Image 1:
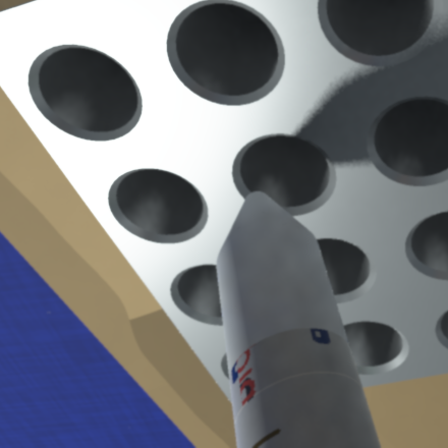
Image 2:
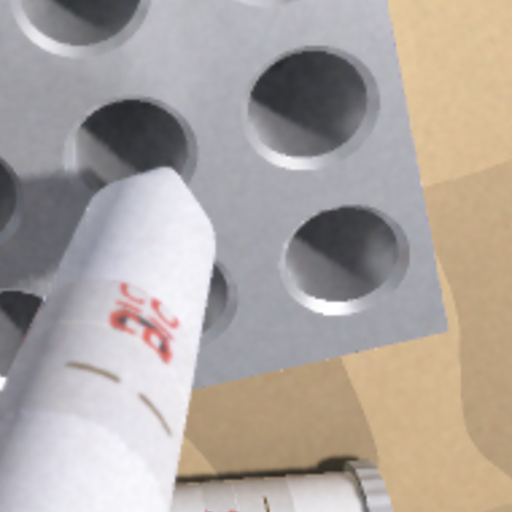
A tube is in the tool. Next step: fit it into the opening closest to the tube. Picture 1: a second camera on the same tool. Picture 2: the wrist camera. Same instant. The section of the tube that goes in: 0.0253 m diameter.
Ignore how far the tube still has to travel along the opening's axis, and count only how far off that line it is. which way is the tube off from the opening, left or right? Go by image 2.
right

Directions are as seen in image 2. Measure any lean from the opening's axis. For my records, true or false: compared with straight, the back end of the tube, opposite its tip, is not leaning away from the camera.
True

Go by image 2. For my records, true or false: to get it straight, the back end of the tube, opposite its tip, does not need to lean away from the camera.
False

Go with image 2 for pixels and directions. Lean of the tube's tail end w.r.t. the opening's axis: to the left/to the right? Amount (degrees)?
left, 15.6°

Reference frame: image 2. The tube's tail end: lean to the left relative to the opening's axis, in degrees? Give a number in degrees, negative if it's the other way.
15.6
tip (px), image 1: (256, 200)
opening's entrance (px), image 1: (284, 176)
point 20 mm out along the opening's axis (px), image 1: (275, 223)
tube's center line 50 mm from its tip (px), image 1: (288, 350)
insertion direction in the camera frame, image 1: [0.02, -0.57, 0.82]
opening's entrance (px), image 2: (130, 156)
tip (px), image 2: (165, 180)
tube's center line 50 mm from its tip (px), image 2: (117, 330)
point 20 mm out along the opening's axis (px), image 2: (139, 205)
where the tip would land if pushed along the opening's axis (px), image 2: (159, 156)
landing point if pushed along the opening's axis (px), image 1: (262, 177)
